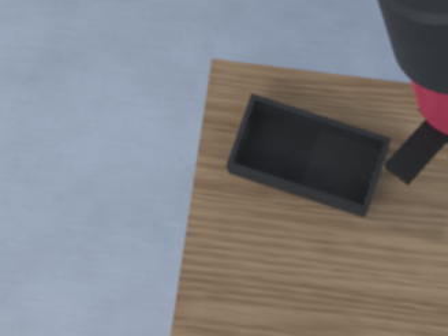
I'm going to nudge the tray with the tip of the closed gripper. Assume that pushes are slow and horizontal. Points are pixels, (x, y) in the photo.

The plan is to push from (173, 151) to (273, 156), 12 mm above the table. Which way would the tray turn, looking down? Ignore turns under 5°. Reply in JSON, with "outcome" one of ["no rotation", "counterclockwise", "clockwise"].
{"outcome": "no rotation"}
